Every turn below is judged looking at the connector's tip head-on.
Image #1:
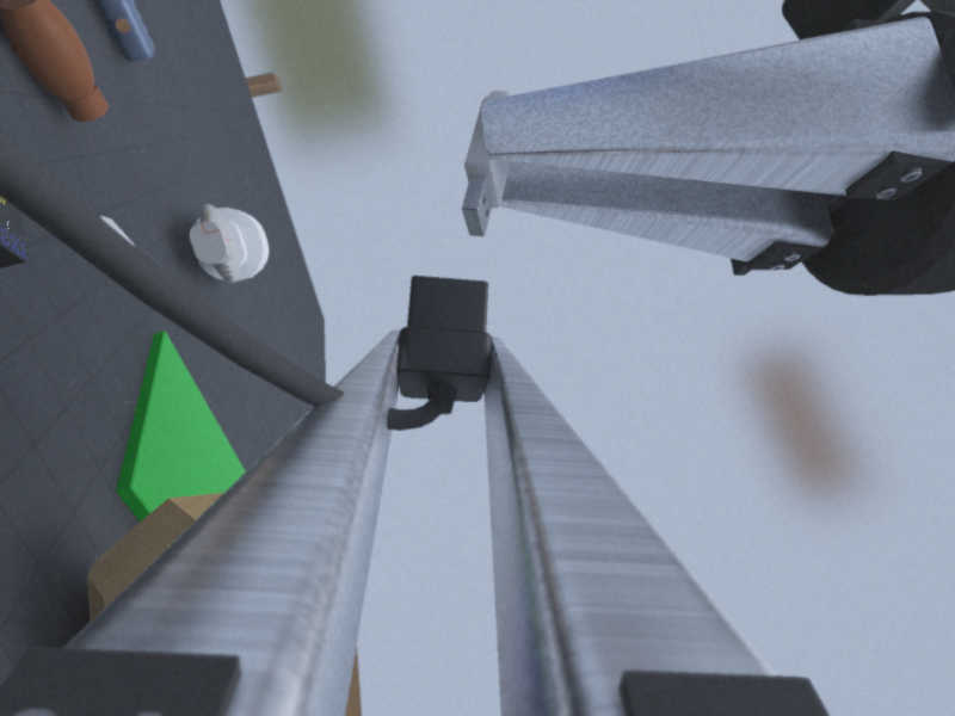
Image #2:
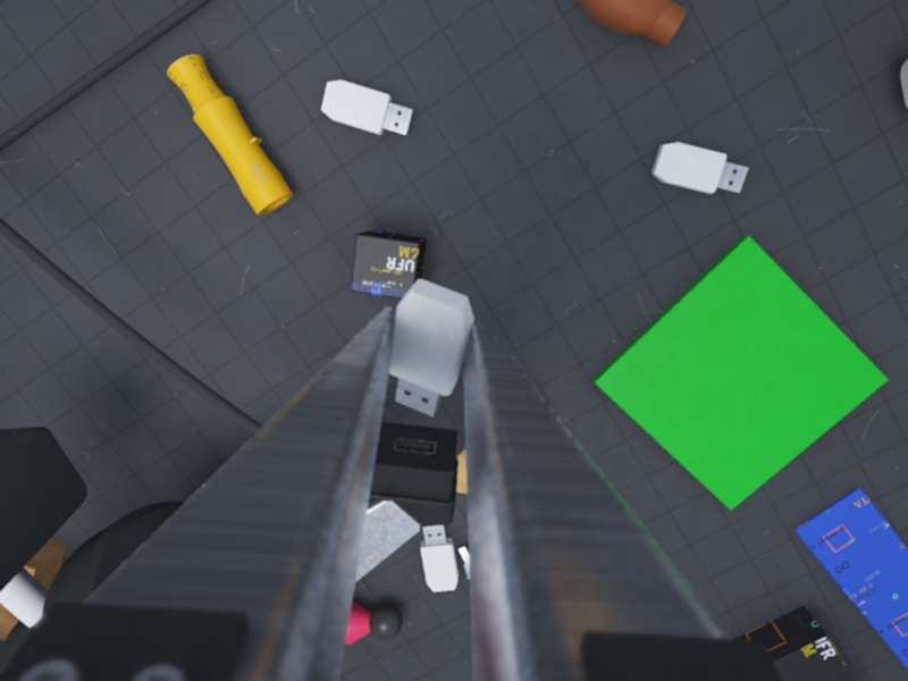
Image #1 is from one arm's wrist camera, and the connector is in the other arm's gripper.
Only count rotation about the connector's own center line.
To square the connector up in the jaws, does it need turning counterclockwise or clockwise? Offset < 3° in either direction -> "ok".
Clockwise
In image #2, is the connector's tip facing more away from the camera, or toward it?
Away
